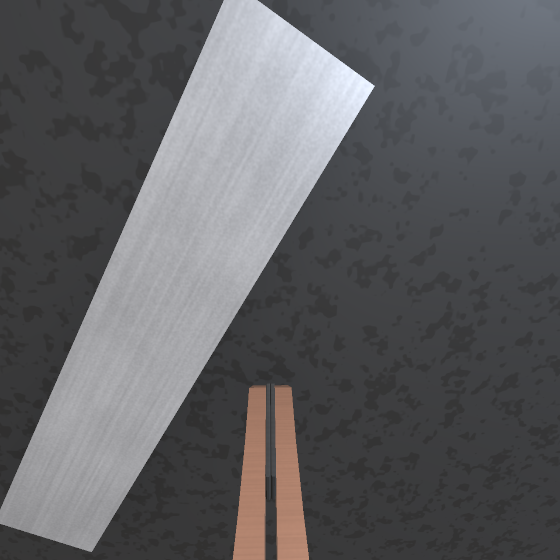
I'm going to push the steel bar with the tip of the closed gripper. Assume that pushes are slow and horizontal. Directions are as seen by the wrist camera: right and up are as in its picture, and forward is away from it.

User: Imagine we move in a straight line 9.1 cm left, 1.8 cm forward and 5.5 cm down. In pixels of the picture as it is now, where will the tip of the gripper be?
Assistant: [28, 525]

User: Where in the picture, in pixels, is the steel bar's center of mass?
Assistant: [147, 343]

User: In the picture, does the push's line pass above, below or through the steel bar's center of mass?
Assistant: Below it

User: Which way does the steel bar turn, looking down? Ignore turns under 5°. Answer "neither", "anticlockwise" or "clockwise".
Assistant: clockwise
